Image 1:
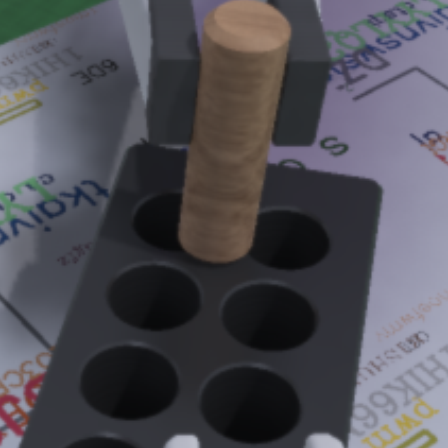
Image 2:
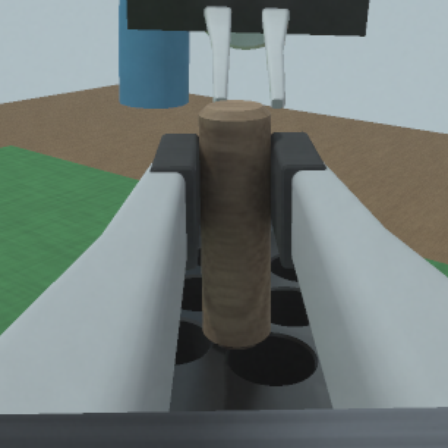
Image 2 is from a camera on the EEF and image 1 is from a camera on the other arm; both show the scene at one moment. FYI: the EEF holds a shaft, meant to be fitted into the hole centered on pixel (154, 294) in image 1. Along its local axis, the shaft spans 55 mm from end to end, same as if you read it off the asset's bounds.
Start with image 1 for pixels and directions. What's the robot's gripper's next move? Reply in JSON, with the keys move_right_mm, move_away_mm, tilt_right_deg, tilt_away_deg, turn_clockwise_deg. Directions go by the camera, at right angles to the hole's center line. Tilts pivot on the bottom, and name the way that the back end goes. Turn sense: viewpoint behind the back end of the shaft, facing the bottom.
{"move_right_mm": -11.7, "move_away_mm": -16.7, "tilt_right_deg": -2, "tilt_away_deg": 0, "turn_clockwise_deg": 0}
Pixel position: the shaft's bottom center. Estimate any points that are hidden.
(214,242)
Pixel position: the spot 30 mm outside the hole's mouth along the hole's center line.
(160,182)
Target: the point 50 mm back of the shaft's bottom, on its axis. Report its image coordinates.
(245,40)
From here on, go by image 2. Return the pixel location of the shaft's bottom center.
(236,334)
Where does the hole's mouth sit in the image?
(289,305)
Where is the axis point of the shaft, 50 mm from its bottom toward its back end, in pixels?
(234,126)
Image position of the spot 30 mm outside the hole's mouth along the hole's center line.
(294,193)
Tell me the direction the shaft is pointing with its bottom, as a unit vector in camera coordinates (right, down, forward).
[0.01, 0.98, 0.18]
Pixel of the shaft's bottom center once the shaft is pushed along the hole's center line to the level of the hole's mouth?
(236,336)
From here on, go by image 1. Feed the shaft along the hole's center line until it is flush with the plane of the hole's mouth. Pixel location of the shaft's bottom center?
(214,244)
